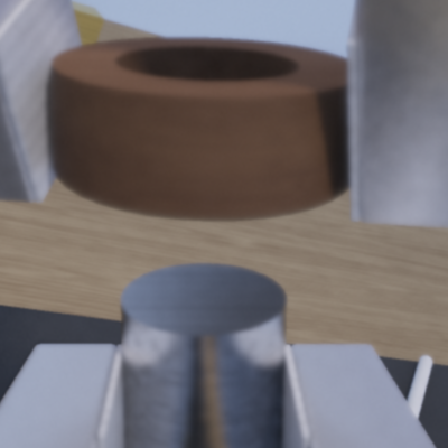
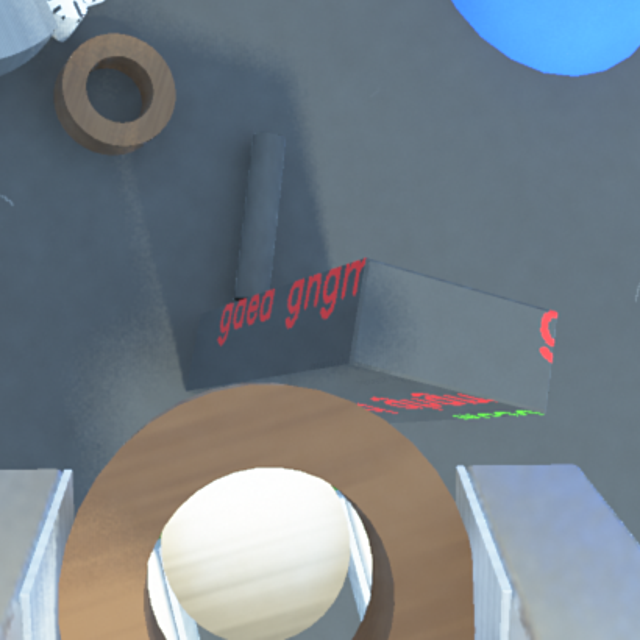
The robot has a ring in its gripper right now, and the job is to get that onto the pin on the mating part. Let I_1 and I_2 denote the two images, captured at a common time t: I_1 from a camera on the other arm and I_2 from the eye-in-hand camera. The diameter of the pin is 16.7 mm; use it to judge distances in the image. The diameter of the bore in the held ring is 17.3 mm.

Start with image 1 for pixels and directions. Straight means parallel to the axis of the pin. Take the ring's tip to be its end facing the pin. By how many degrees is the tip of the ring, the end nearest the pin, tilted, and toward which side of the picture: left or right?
2° to the left

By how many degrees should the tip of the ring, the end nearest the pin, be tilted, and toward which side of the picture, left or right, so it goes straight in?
2° to the right
